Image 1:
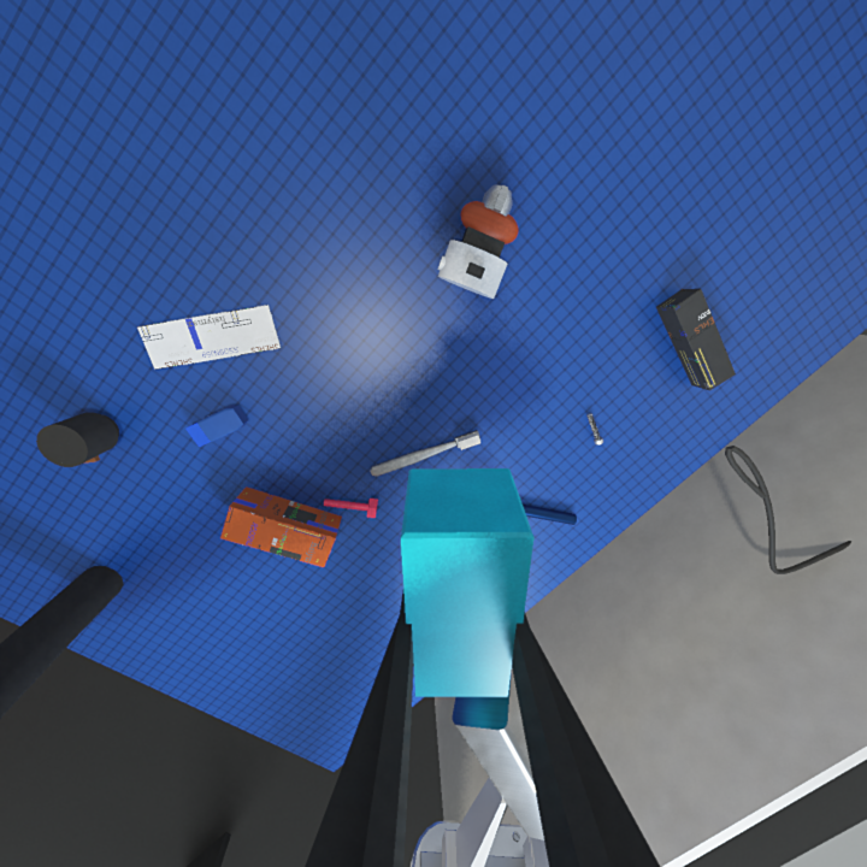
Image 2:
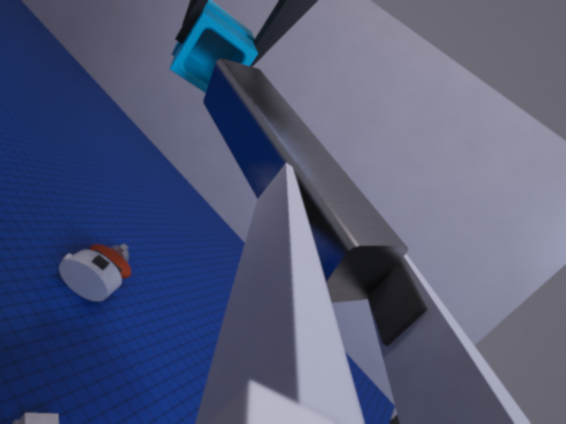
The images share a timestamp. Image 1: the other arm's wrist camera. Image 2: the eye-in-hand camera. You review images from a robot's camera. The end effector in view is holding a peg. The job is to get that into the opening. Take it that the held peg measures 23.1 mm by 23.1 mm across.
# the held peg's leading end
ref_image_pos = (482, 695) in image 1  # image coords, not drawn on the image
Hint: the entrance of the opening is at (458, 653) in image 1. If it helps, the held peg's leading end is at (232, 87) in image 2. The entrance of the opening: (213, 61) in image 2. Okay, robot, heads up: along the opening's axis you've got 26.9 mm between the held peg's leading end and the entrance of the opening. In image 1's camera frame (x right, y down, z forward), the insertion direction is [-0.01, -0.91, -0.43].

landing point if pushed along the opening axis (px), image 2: (230, 73)
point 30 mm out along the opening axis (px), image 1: (457, 700)
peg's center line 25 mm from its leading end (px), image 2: (252, 116)

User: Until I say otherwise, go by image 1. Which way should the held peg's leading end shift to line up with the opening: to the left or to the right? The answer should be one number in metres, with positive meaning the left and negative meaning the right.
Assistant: 0.0099

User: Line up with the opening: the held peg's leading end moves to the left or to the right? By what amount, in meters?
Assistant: 0.0099 m left

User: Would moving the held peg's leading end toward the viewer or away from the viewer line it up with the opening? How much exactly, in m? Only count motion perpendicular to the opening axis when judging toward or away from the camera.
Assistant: 0.0015 m toward

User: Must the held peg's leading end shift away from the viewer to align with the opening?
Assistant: no

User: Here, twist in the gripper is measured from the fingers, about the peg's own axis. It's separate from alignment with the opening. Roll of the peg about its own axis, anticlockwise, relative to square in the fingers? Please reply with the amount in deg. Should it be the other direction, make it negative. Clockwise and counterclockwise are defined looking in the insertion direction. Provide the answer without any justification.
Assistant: 15
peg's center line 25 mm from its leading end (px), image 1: (499, 726)
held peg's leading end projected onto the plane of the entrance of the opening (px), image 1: (485, 652)

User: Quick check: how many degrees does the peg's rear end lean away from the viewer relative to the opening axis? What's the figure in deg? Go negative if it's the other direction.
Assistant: 4

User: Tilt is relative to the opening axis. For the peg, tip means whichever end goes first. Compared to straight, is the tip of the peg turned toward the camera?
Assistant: Yes
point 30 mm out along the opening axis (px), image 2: (214, 76)

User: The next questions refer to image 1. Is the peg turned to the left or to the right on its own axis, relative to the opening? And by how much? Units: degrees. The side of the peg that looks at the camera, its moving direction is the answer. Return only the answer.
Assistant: 15° left

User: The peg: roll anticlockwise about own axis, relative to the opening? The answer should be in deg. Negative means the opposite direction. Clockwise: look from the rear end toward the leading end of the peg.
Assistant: 15
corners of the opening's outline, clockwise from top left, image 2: (206, 25), (246, 55), (221, 94), (180, 67)
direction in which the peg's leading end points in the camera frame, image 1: [-0.36, -0.84, -0.41]

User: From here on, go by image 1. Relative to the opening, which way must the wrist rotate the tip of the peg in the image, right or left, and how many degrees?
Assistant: Right, 20 degrees

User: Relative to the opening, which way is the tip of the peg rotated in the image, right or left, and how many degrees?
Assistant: Left, 20 degrees
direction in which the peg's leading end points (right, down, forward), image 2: [-0.40, -0.65, 0.65]
